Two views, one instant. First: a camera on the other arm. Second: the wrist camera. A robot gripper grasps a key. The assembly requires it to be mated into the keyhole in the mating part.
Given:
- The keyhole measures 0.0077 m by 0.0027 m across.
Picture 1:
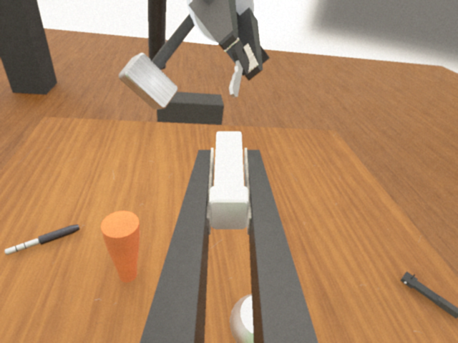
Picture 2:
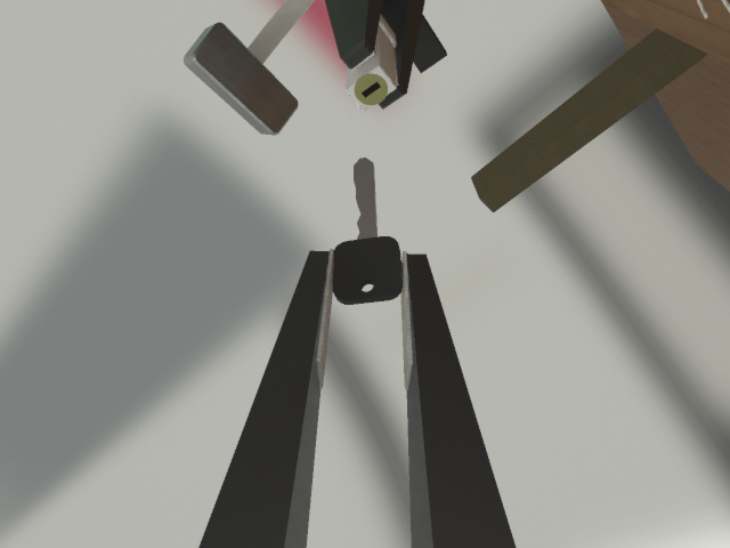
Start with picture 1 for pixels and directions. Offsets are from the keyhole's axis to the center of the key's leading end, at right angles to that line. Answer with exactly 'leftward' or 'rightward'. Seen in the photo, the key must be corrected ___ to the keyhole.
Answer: leftward
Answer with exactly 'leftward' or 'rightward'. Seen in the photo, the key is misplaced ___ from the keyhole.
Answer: rightward
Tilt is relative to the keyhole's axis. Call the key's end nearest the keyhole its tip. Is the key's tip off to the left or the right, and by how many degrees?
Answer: The left, 7°
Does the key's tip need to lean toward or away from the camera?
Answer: It needs to lean toward the camera.
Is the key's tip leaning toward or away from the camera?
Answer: It's leaning away from the camera.
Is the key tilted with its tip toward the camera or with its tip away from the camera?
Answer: It's tilted 4° with its tip away from the camera.
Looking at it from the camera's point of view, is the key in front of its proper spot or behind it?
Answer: front
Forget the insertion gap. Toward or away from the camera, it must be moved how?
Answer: Away from the camera
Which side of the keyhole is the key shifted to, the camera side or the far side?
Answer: The camera side, 5.3 mm.
